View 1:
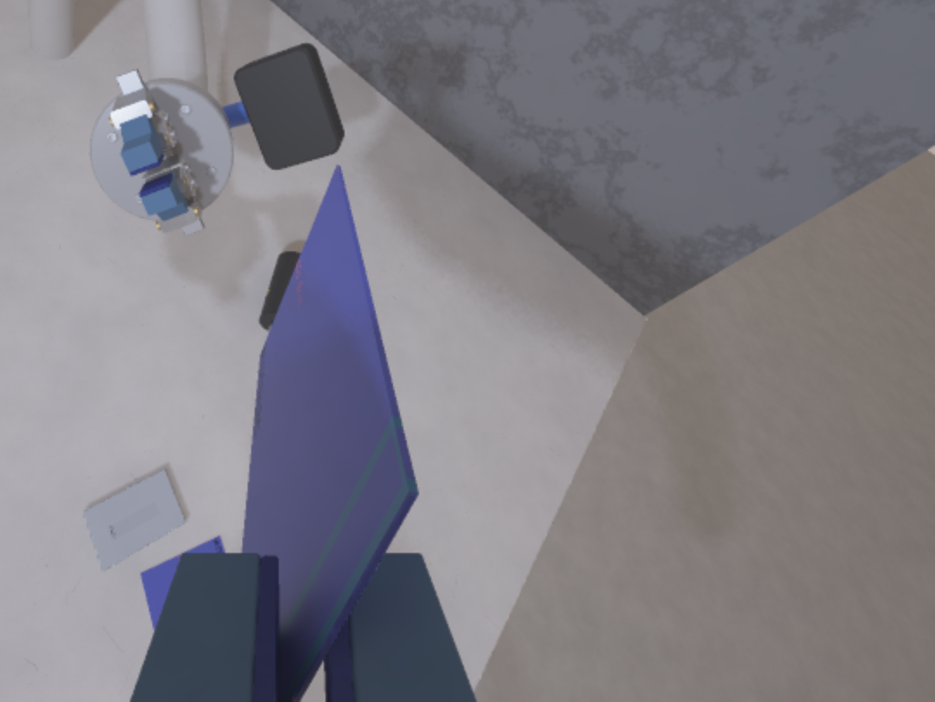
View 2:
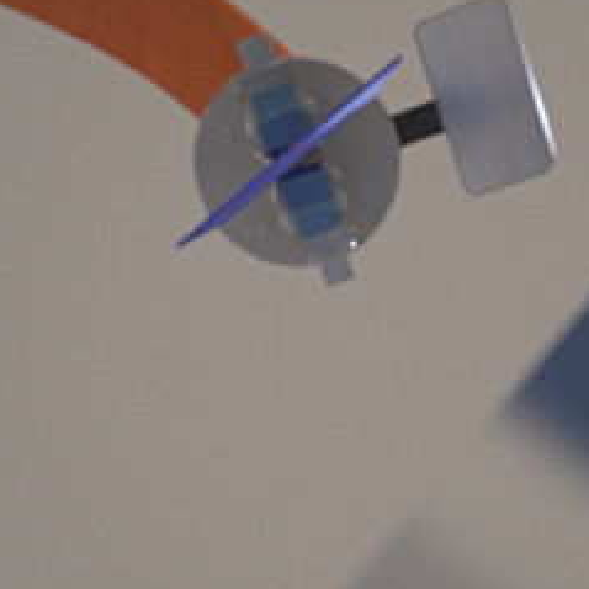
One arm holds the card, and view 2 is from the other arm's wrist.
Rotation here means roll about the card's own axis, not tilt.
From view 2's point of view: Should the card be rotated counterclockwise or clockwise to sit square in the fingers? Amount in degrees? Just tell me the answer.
Clockwise, 20 degrees
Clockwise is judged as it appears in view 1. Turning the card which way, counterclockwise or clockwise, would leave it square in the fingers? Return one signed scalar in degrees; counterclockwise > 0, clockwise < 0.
20
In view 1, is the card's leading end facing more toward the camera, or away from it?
Away
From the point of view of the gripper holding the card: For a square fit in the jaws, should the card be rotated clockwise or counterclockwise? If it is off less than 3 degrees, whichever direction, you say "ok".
Counterclockwise
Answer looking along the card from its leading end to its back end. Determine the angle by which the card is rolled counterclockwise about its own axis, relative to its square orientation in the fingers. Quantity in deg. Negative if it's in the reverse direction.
20
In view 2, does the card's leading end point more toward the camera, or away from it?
Toward
